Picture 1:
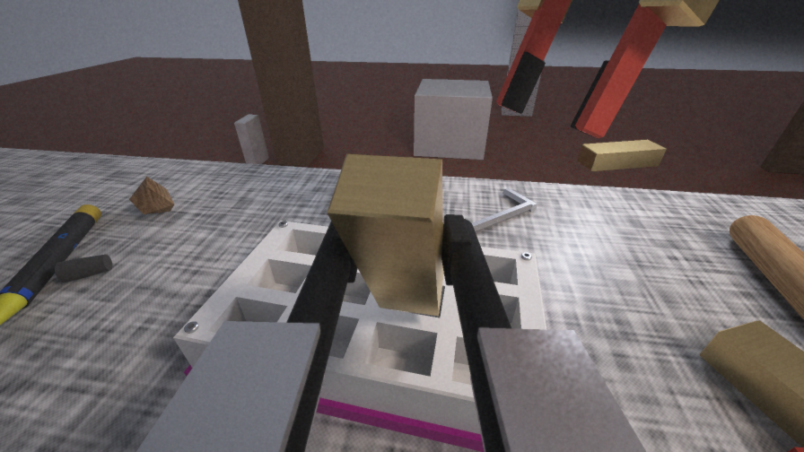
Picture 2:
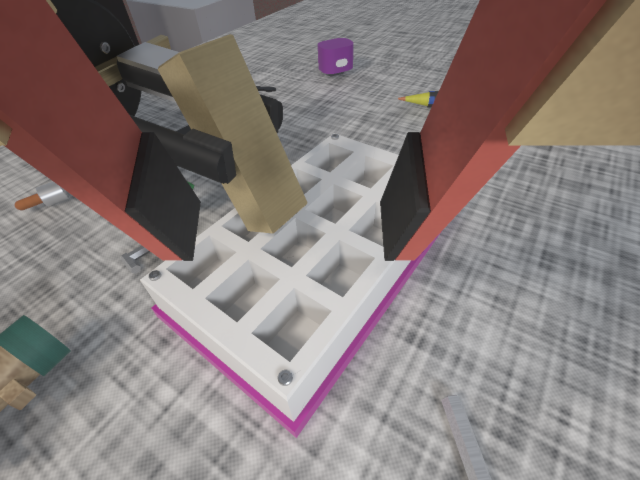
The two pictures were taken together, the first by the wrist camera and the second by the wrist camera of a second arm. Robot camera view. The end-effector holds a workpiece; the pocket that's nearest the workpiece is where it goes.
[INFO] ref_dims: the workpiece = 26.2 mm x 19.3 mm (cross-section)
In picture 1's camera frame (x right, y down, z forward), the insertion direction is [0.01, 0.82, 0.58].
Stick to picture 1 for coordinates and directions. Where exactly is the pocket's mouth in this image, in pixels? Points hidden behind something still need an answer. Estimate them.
(414, 296)
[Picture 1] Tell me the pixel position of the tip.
(412, 291)
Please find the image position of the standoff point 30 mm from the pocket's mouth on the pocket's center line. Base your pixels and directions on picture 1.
(415, 249)
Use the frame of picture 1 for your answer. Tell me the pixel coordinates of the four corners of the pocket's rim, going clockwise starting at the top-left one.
(392, 277), (445, 286), (440, 318), (381, 308)
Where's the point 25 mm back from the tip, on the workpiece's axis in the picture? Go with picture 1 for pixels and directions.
(406, 269)
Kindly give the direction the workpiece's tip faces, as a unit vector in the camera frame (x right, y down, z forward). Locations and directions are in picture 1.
[0.11, 0.51, 0.85]
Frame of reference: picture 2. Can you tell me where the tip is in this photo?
(278, 218)
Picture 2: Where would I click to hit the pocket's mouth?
(293, 241)
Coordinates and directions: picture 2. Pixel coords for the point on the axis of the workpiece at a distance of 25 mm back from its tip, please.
(256, 173)
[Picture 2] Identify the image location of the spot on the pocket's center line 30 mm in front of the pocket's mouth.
(287, 195)
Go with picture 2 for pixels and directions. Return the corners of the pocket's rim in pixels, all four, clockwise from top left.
(260, 248), (295, 217), (326, 233), (291, 267)
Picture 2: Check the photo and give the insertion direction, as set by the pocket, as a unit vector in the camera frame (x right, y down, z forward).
[0.05, 0.70, 0.72]
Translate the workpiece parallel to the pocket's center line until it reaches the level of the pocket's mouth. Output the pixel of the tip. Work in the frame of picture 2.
(281, 234)
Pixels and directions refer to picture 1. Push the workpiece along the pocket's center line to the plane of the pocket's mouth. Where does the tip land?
(411, 309)
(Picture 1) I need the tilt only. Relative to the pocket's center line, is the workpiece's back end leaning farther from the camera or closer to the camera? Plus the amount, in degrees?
24 degrees closer
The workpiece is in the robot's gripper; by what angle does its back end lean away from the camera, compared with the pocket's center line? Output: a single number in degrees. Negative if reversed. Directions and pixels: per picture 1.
-24
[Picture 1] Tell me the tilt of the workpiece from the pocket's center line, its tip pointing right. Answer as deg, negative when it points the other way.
5
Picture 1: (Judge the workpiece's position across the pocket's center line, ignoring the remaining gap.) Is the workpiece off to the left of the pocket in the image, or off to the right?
It's off to the left.
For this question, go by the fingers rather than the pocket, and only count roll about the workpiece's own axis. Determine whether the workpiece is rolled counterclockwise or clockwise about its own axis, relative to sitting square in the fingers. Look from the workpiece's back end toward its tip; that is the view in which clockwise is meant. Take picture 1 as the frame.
clockwise
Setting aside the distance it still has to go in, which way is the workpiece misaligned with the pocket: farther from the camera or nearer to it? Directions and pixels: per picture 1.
Nearer
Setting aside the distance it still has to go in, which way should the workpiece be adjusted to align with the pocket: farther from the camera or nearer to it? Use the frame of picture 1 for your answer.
Farther
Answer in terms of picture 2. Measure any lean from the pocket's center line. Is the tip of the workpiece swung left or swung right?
It's swung right.
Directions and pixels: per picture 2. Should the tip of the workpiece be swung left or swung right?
It should be swung left.
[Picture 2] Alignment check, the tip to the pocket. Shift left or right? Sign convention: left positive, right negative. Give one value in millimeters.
-5.7
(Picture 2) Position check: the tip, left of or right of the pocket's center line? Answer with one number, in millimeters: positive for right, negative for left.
-5.7
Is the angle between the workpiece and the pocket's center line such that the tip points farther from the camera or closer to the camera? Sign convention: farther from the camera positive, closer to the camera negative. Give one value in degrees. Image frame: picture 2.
-19
